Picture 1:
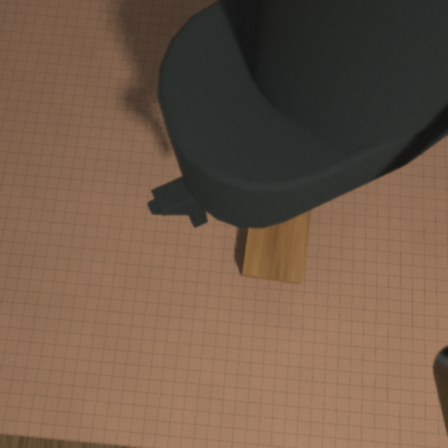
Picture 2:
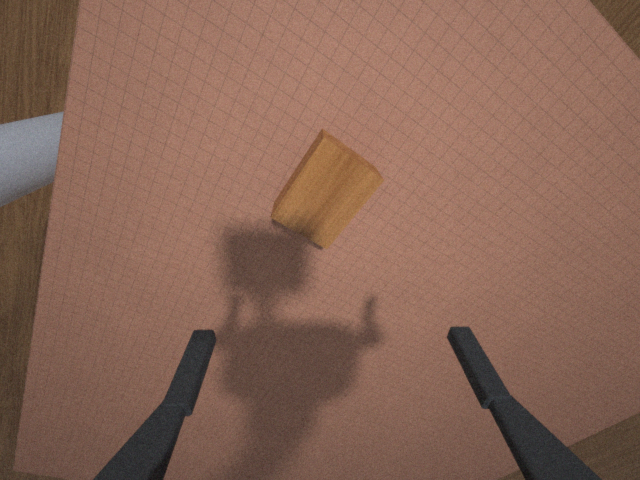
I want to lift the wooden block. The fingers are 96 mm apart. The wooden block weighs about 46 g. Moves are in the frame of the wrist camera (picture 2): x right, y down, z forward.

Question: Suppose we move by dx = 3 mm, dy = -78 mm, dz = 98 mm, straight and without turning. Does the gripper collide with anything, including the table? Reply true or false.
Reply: true

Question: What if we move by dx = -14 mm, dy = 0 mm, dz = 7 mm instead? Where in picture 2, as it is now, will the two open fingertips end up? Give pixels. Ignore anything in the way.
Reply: (189, 329) and (410, 327)

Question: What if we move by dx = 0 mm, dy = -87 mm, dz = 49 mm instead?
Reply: (246, 155) and (411, 157)

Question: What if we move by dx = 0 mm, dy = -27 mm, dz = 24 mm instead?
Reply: (233, 263) and (426, 262)

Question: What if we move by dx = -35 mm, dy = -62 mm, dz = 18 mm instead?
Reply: (155, 189) and (358, 190)
